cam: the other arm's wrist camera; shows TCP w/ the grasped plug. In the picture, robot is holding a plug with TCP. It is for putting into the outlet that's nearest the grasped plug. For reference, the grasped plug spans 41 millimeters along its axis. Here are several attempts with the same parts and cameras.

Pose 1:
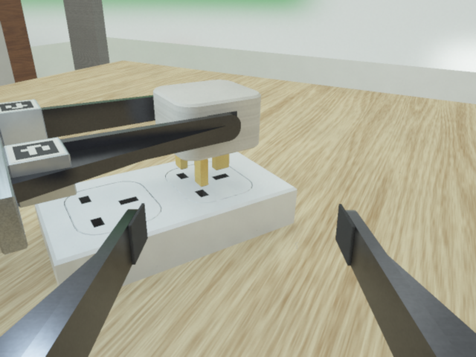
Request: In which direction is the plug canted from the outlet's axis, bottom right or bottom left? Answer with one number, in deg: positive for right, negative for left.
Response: 0

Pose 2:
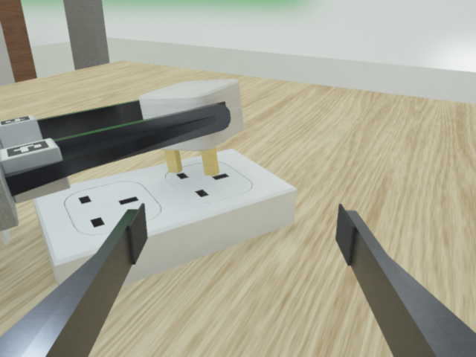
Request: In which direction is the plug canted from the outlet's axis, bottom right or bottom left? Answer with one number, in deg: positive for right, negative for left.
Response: +7

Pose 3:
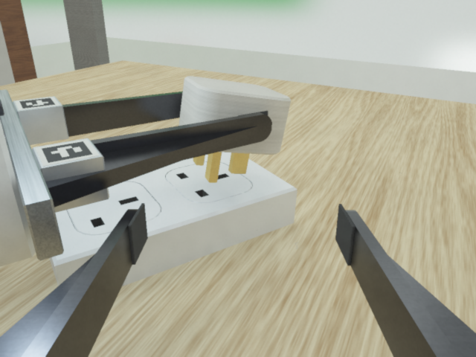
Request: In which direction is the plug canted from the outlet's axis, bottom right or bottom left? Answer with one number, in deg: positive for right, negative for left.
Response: -9

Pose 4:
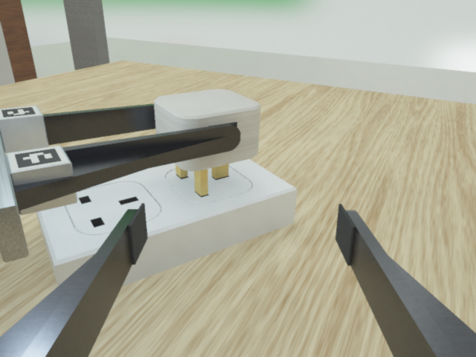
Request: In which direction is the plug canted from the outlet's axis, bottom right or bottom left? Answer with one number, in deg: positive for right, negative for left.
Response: 0

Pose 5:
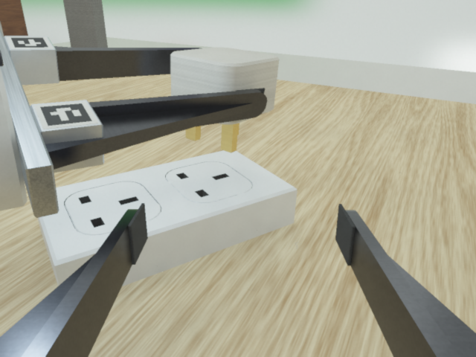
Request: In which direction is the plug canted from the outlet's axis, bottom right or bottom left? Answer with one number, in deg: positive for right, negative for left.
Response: -3

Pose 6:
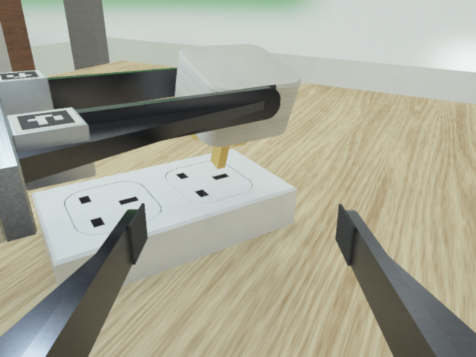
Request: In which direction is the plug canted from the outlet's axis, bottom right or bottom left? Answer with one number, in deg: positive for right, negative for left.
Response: -9

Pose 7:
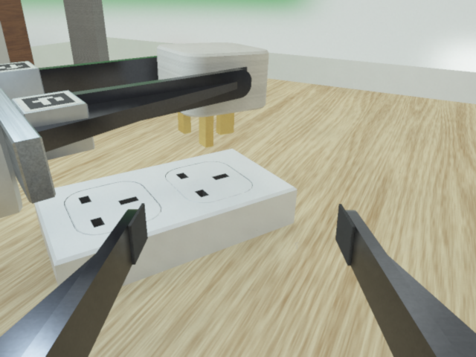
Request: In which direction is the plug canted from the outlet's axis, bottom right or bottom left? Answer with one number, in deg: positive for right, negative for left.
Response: -1

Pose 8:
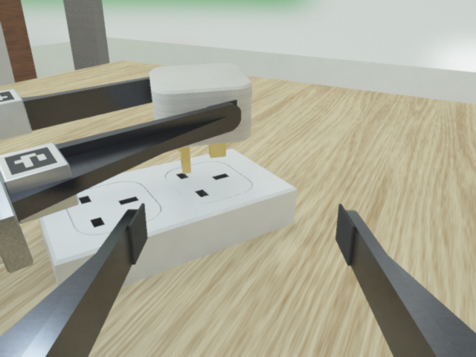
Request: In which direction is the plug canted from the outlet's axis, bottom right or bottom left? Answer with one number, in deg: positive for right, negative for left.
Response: +1
